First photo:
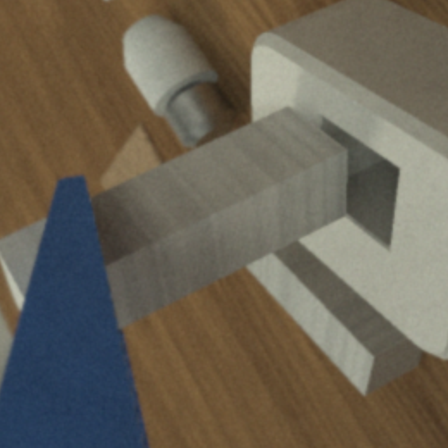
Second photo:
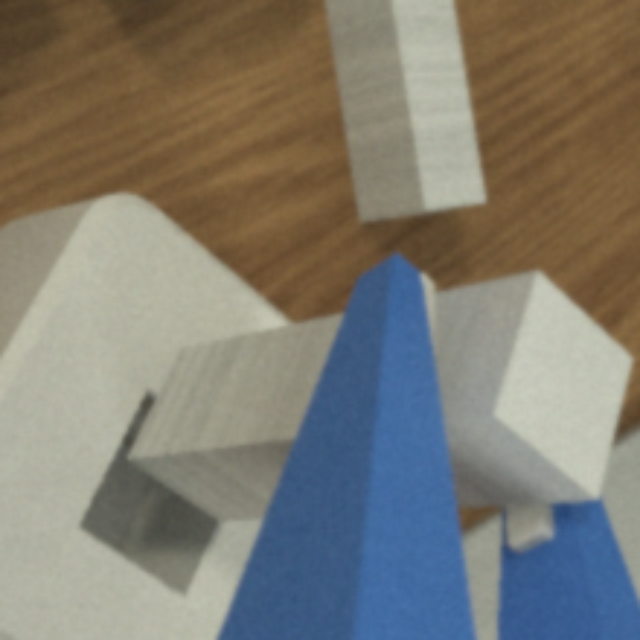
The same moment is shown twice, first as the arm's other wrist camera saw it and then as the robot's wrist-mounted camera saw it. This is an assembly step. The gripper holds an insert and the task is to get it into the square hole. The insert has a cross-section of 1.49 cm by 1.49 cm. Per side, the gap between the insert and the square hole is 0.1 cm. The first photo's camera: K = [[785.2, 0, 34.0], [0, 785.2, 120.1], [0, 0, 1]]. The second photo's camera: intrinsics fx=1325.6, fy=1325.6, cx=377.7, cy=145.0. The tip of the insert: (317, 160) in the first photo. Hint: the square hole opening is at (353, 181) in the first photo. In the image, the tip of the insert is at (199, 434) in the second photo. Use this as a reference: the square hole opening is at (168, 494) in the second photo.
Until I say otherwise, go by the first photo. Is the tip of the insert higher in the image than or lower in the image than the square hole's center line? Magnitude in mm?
Higher, 5.8 mm

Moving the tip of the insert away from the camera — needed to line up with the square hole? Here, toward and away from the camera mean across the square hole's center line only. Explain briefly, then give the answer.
The first photo: leading end at (317, 160), square hole at (353, 181)
The second photo: leading end at (199, 434), square hole at (168, 494)
Let g be the gap along the axis, d the offset away from the first photo's camera, and s the offset downward in the first photo
s ≈ -5.8 mm
In the first photo it looks 3.4 mm out along the axis: 0.84 g + 0.53 d + 0.01 s = 3.4
In the second photo it looks -6.9 mm across the axis (down is positive): -0.93 d + 0.37 s = -6.9
Solving: g = 0.9 mm, d = 5.1 mm
Answer: No

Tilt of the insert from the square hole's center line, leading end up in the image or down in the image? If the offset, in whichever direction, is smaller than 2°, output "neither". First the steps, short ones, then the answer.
Leading end at (317, 160)
50 mm back along its center line: (57, 284)
If it were straight, that would be at (59, 280)
The difference has a component of 2.4 px down in the image
At about 6.4 px/mm, that's 2.4 / 6.4 = 0.4 mm
Its tail end leans asin(0.4 / 50) = 0° that way
Answer: neither

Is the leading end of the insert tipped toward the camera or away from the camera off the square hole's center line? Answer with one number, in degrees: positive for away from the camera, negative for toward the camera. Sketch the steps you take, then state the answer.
If it were straight, the insert would be seen about 59° from end-on
It's seen about 63° from end-on
Its tail end leans 63 - 59 = 4° away from the camera, so its leading end points toward the camera
Answer: -4
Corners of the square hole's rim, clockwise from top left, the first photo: (320, 116), (397, 169), (388, 248), (316, 192)
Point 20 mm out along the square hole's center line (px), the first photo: (253, 230)
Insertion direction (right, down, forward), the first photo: [0.90, -0.37, 0.24]
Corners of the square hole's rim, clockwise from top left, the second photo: (149, 392), (246, 465), (188, 595), (81, 526)
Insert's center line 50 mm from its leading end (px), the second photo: (512, 392)
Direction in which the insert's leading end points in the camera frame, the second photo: [-0.68, 0.23, 0.70]
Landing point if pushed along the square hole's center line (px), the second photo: (195, 434)
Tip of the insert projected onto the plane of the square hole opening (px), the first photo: (321, 158)
